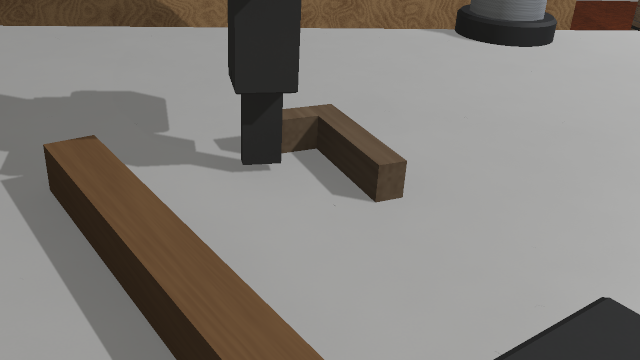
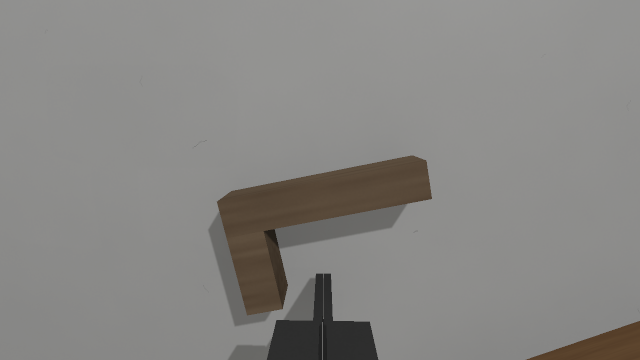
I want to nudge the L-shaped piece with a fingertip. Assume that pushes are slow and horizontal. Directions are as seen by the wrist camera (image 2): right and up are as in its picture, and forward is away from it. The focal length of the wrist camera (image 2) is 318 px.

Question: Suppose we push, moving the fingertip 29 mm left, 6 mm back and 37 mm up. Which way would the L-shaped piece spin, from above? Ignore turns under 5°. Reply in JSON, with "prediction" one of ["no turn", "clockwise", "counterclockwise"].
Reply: {"prediction": "clockwise"}
